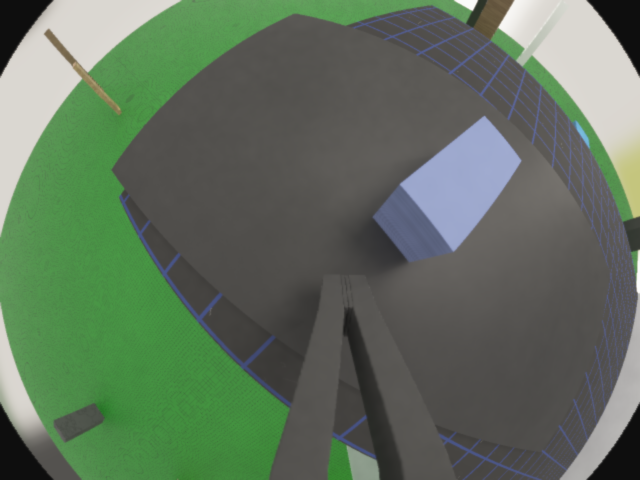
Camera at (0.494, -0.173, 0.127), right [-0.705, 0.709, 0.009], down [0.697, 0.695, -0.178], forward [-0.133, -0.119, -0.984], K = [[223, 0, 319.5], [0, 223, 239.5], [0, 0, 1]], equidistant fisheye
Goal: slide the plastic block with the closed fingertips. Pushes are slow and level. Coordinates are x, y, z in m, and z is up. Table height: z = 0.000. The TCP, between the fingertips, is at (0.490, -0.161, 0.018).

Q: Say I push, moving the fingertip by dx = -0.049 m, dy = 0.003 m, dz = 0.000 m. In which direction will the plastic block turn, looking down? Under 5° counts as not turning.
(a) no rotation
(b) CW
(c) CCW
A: a
